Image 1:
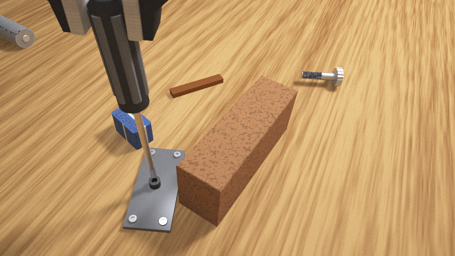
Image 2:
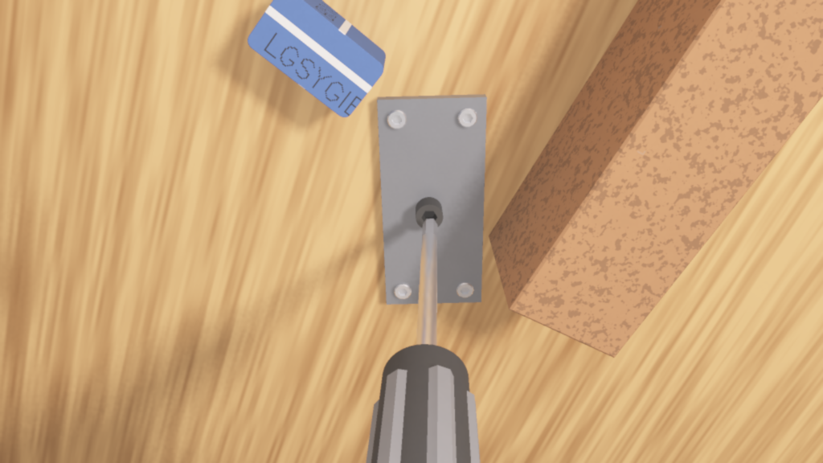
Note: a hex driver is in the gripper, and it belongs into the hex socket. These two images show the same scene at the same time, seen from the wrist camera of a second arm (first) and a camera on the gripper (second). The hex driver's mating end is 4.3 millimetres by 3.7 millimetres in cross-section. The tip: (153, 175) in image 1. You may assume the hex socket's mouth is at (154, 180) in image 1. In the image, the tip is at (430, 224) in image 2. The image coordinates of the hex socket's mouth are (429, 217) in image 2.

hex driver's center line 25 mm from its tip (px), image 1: (147, 154)
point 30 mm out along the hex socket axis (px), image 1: (149, 154)
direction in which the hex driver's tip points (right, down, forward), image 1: [-0.02, 0.67, 0.74]
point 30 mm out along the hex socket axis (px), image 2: (433, 264)
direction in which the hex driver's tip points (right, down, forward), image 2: [0.04, -0.43, 0.90]
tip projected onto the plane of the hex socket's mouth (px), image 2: (429, 217)
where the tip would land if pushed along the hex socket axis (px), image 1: (154, 180)
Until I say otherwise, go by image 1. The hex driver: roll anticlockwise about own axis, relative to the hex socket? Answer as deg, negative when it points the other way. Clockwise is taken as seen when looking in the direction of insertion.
0
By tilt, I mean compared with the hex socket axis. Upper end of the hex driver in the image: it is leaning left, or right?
left
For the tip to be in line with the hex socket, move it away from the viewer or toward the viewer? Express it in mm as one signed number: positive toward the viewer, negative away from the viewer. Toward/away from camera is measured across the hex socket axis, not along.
0.1
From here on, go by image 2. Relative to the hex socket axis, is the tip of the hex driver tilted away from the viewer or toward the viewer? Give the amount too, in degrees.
toward, 1 degree
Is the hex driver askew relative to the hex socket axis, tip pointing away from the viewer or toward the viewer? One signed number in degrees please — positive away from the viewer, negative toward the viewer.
-1
